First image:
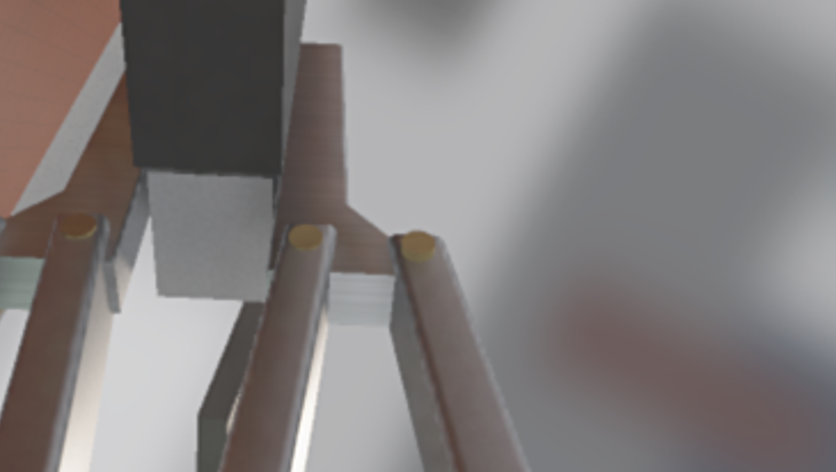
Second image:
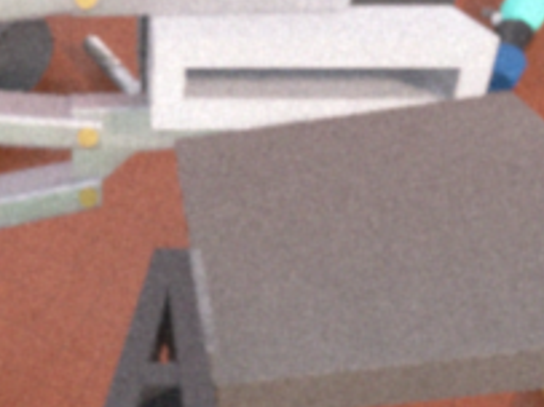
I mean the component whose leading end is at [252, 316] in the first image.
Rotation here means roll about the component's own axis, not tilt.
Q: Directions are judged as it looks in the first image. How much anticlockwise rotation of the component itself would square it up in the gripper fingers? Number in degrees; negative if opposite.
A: 9
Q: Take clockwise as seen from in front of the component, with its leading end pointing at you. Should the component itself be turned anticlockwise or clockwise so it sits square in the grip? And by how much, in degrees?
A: Anticlockwise, 9°
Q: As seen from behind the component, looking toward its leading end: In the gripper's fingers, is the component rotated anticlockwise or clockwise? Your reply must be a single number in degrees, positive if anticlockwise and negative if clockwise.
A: 9
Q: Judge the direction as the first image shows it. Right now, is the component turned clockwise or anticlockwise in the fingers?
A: Clockwise
